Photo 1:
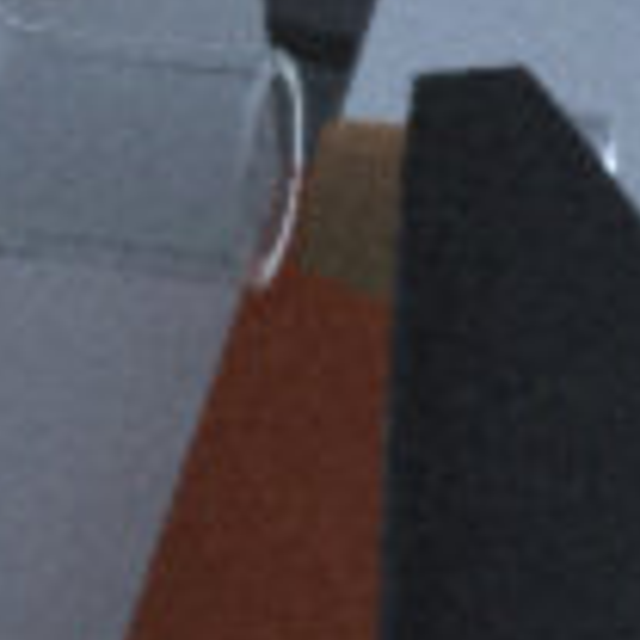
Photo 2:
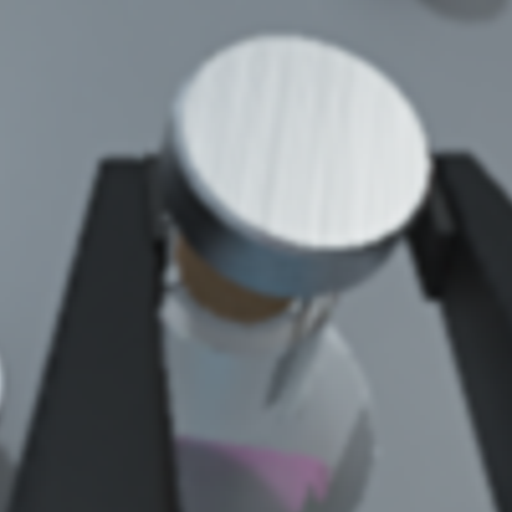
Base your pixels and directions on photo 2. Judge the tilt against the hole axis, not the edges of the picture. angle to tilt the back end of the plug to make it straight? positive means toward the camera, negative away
+2.5°
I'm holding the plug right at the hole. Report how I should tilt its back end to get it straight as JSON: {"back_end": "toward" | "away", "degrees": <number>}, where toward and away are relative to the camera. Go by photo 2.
{"back_end": "toward", "degrees": 2.5}
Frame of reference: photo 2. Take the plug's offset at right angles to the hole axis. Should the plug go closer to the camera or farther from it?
Farther
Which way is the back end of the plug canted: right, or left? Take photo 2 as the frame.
It's canted right.
